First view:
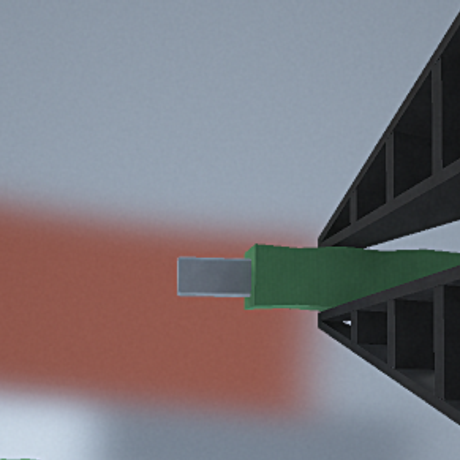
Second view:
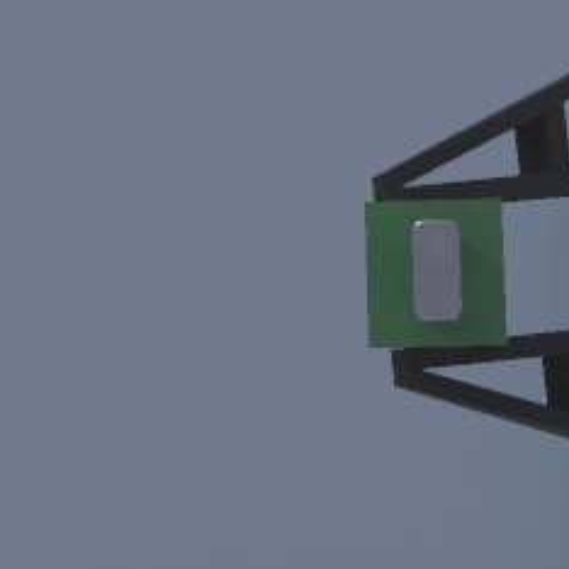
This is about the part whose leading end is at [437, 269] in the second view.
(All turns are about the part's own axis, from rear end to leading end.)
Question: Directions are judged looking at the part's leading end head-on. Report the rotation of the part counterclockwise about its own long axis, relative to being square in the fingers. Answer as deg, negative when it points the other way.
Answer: -4.6
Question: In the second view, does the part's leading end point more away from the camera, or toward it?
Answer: Toward
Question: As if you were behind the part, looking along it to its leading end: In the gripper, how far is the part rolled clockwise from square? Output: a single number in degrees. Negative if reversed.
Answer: -4.6
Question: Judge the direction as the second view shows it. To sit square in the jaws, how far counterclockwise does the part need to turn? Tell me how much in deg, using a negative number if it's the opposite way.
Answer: 4.6
